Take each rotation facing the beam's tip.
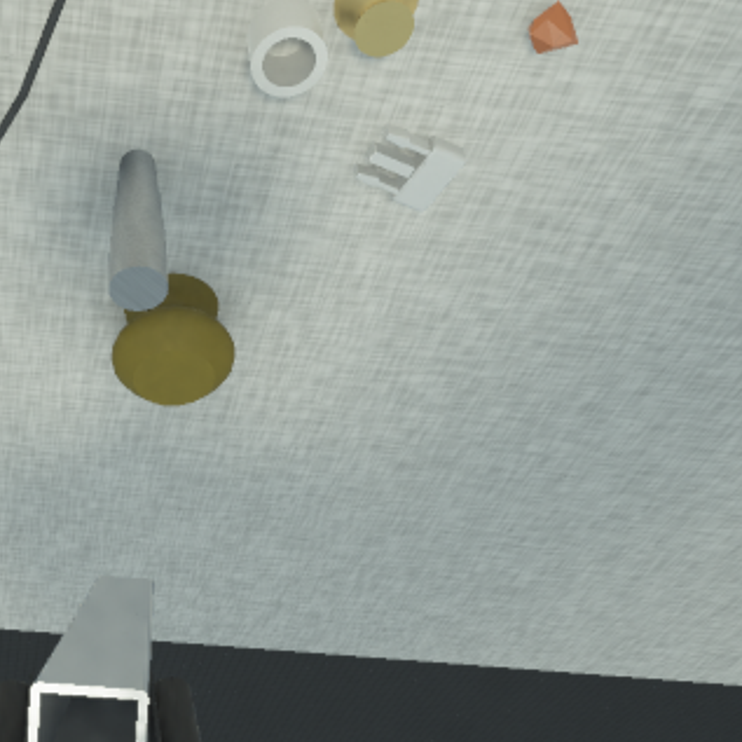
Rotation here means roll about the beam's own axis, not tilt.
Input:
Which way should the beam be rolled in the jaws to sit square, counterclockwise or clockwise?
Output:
clockwise
